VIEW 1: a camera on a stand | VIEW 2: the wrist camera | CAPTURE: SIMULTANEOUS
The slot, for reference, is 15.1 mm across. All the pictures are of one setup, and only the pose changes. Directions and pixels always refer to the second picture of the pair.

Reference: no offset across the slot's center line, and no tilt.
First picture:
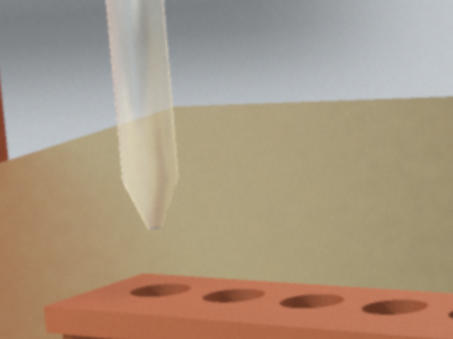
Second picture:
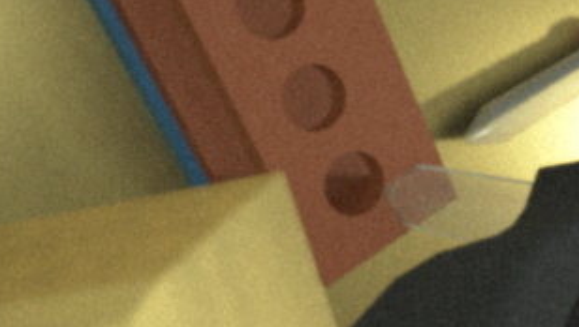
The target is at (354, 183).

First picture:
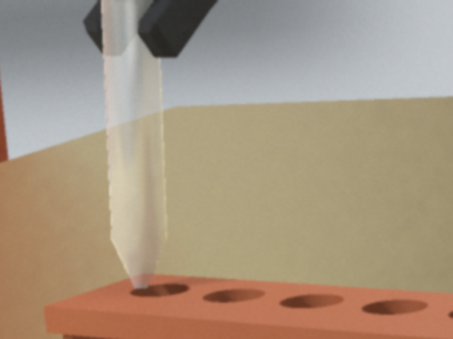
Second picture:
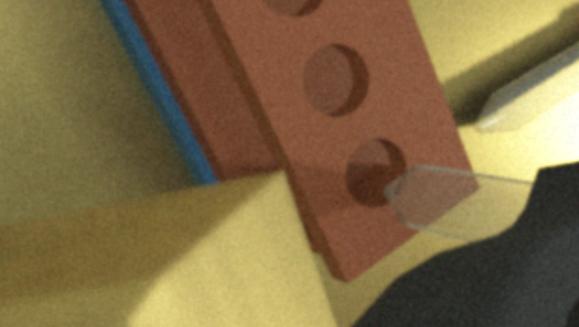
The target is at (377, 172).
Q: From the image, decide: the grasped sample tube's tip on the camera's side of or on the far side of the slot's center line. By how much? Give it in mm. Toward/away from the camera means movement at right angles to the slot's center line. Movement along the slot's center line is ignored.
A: 4.0 mm to the far side
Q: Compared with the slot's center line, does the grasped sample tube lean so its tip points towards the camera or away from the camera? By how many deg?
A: 3° away
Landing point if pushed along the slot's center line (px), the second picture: (389, 190)
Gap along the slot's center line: 0.7 mm

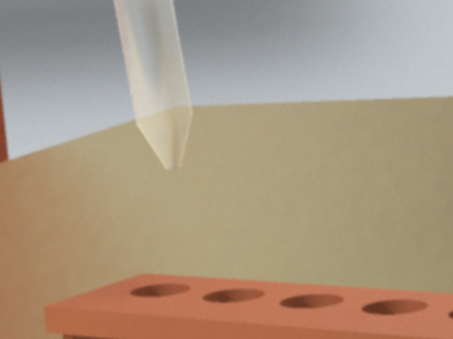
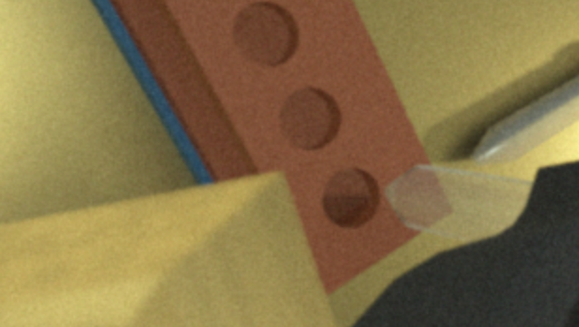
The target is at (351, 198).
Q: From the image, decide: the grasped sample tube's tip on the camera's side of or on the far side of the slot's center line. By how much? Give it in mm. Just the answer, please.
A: 5.2 mm to the camera's side
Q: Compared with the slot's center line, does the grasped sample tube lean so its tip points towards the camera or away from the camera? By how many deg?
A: 5° towards
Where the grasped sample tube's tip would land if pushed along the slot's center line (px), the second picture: (333, 183)
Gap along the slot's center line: 30.1 mm

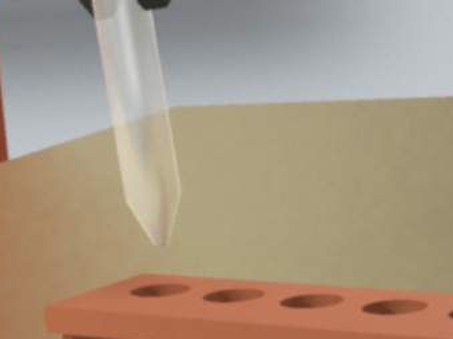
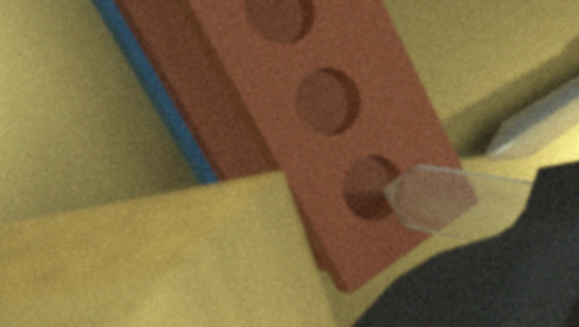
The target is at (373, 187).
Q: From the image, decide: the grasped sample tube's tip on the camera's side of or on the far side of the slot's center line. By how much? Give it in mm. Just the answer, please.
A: 1.7 mm to the camera's side
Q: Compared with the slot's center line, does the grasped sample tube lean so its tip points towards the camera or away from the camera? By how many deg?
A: 3° towards
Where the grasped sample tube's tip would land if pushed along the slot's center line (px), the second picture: (366, 190)
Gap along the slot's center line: 11.0 mm

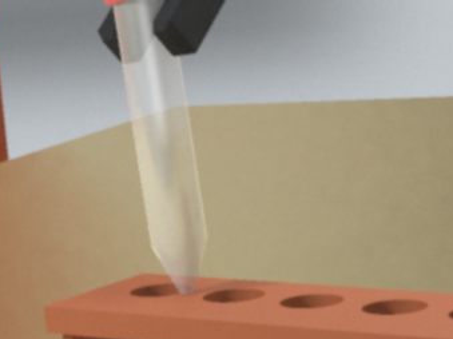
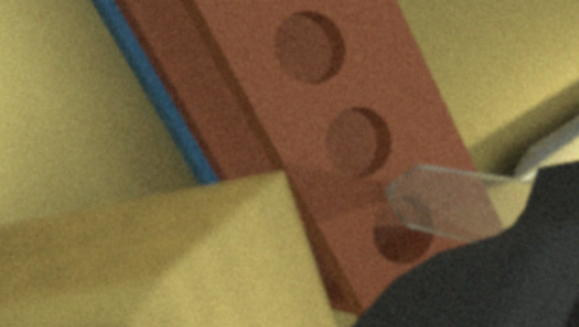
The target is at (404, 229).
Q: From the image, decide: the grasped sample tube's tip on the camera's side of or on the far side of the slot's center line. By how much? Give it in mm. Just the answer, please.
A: 4.2 mm to the camera's side
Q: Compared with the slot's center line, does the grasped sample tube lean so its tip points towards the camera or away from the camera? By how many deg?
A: 3° towards
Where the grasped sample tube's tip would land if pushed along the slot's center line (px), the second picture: (390, 190)
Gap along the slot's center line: 0.3 mm

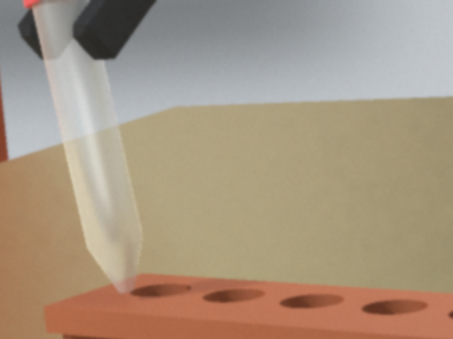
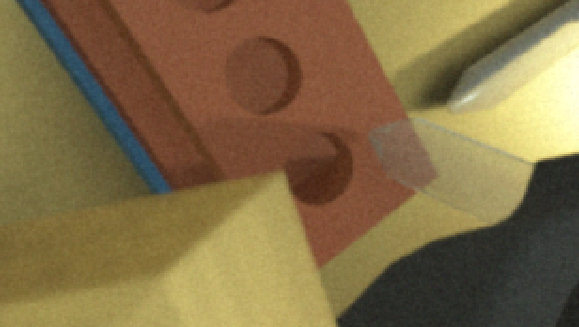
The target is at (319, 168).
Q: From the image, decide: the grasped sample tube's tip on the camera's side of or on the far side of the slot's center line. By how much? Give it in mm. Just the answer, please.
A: 9.7 mm to the far side
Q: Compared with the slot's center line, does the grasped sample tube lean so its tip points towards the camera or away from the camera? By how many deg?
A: 6° towards
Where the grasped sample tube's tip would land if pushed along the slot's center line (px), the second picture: (369, 134)
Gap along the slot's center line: 2.5 mm
